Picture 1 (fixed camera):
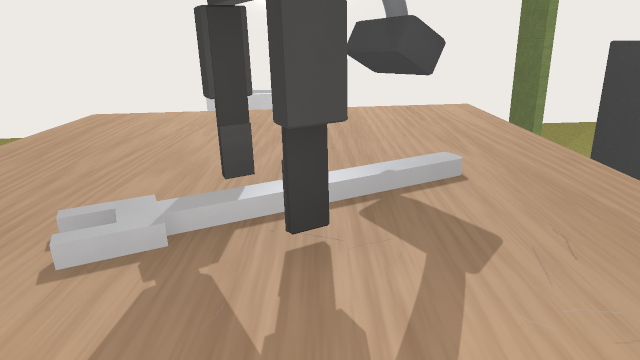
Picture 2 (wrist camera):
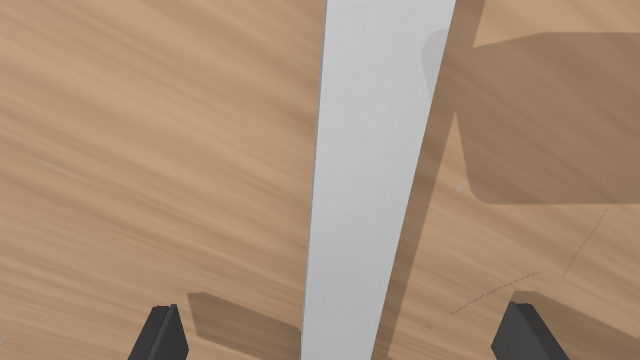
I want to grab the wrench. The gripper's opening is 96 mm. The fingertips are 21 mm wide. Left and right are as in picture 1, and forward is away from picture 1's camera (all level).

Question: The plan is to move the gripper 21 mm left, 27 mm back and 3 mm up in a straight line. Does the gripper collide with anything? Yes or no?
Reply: No
